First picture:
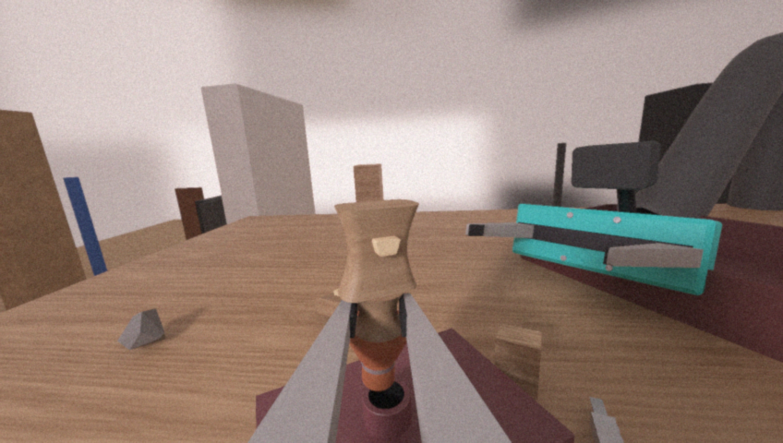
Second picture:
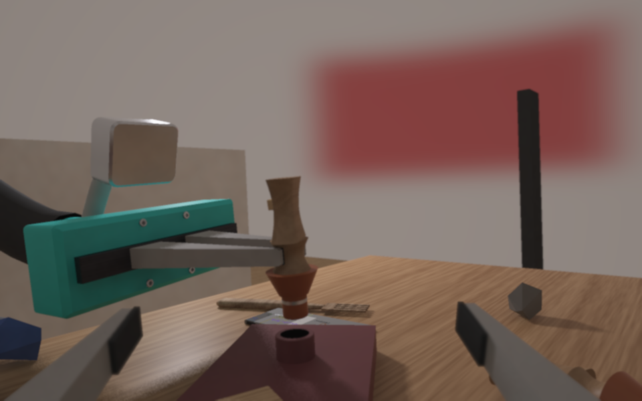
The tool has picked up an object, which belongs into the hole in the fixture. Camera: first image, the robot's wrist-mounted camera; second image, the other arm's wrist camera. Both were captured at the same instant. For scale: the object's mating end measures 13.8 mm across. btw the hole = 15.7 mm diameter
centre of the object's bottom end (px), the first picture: (378, 378)
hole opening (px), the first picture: (386, 393)
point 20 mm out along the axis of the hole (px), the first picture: (383, 353)
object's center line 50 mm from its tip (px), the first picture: (378, 268)
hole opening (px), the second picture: (294, 333)
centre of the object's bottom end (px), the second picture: (295, 315)
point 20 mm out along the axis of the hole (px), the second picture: (293, 296)
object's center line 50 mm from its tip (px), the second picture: (287, 224)
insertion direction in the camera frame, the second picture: [0.04, 1.00, 0.03]
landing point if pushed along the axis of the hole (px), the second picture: (296, 331)
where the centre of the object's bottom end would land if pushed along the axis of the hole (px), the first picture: (379, 395)
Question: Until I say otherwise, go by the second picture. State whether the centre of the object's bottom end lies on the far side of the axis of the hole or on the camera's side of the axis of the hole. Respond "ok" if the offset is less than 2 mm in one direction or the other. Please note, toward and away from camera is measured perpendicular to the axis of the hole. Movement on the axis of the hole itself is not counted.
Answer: far side
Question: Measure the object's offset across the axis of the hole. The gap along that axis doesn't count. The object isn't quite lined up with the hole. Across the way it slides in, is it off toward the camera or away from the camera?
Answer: away
